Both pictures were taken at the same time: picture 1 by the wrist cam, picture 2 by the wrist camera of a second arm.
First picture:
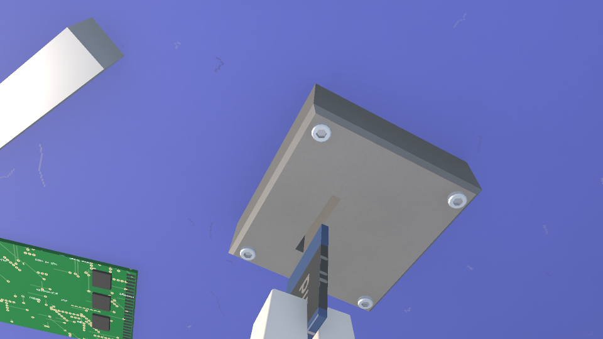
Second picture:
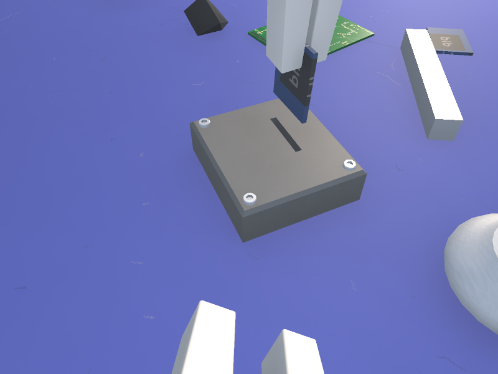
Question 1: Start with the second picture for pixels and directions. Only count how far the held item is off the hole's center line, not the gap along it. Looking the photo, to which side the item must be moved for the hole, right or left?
Left
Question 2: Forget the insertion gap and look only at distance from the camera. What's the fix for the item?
Move it toward the camera.
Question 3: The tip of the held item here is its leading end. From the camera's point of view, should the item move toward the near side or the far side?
Toward the near side.
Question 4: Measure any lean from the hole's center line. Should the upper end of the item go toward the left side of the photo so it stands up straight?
Yes
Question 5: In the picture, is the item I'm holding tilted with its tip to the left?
Yes
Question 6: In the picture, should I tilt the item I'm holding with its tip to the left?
No
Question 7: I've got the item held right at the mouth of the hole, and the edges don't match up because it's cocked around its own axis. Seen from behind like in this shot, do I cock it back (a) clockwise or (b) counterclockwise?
a
